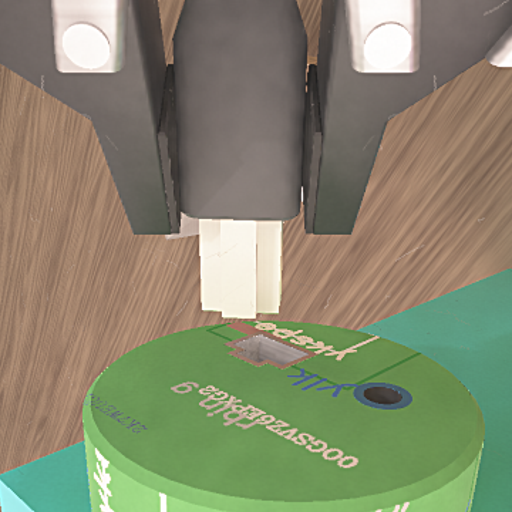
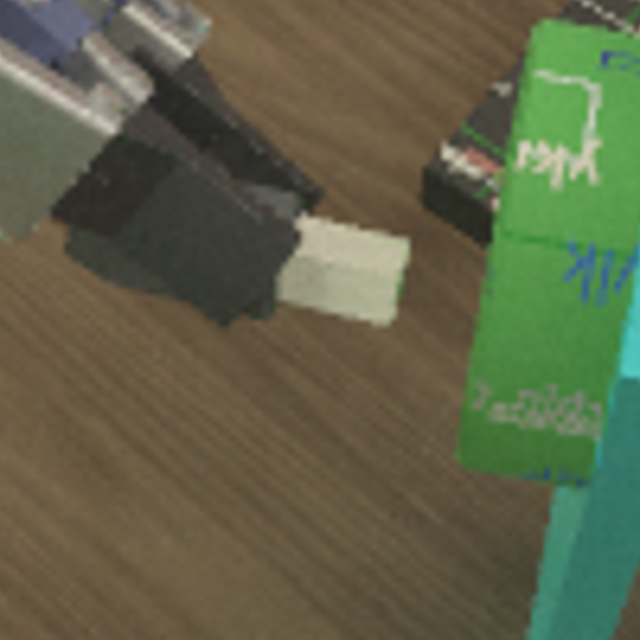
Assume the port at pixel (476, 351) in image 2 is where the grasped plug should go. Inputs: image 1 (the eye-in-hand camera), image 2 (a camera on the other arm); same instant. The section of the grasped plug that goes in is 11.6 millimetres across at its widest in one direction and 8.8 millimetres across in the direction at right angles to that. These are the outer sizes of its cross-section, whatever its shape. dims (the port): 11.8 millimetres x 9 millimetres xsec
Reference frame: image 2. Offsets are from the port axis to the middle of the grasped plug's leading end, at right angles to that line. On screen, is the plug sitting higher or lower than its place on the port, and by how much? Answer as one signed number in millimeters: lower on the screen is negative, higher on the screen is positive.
+6 mm

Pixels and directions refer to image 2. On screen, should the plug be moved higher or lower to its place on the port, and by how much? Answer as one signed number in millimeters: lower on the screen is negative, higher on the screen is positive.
-6 mm

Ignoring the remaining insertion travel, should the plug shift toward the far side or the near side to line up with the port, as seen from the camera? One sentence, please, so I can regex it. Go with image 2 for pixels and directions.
It should shift toward the far side.

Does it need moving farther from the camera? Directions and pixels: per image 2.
Yes.

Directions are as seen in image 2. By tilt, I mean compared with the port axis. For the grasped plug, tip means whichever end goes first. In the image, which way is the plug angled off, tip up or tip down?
Tip down

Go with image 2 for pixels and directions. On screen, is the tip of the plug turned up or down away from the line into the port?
down

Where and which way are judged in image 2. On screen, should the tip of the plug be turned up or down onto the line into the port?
up

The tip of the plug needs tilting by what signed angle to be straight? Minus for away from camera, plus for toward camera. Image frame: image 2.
+2°

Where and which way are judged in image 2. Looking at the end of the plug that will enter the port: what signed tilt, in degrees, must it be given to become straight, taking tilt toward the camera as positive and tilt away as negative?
2°
